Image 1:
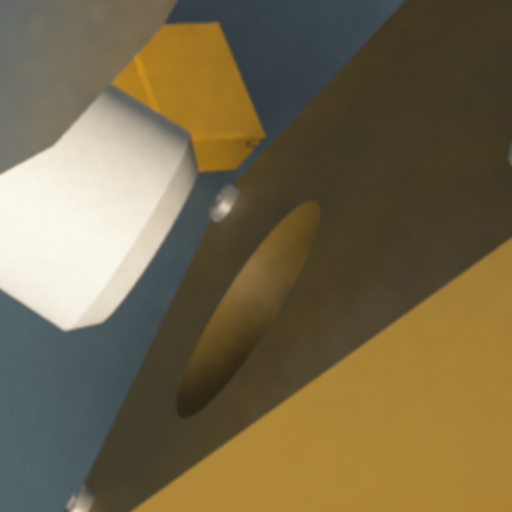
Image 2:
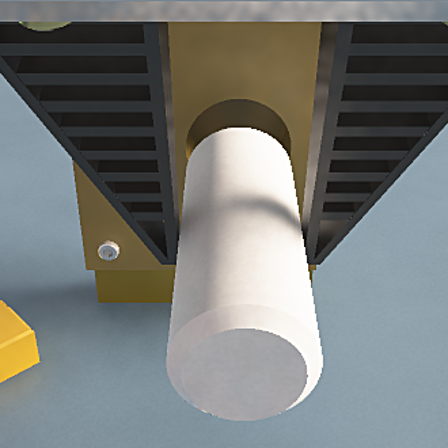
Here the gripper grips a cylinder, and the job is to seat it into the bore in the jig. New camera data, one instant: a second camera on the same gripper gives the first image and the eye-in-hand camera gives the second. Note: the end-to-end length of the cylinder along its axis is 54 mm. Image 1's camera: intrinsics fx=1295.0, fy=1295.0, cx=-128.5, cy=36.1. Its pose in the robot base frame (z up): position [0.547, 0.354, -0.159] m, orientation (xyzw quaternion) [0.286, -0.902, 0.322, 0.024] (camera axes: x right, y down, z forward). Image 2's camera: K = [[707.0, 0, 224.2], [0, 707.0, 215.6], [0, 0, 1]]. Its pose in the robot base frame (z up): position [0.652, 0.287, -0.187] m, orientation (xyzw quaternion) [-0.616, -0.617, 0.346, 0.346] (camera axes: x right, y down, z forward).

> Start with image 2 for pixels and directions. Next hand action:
It's lined up and straight, so push it straight in.
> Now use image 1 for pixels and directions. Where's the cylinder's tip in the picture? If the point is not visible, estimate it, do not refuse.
[147, 243]
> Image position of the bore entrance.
[246, 307]
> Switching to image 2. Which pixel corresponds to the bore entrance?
[238, 148]
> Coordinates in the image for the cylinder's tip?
[238, 170]
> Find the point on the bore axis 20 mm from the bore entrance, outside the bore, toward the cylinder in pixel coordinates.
[240, 198]
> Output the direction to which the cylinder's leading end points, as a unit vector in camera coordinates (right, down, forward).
[0.00, -0.53, 0.85]
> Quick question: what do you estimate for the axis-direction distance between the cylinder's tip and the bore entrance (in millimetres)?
9.5 mm
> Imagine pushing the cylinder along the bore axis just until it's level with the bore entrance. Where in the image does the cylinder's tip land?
[238, 148]
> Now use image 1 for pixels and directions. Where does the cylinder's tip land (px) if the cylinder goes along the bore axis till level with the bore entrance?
[246, 307]
